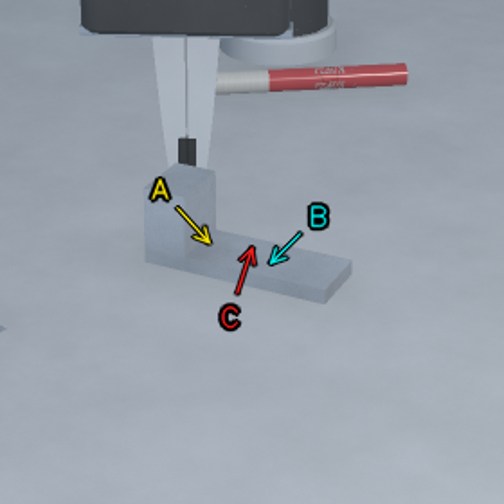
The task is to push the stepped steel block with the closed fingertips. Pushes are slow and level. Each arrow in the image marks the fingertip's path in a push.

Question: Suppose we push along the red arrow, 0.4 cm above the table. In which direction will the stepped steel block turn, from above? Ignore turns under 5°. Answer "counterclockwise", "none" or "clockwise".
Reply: counterclockwise

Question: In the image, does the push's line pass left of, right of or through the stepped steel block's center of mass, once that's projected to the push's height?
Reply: Right of it

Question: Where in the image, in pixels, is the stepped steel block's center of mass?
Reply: (214, 235)

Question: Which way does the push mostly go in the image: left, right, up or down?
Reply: up

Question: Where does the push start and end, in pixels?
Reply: From (237, 293) to (251, 248)
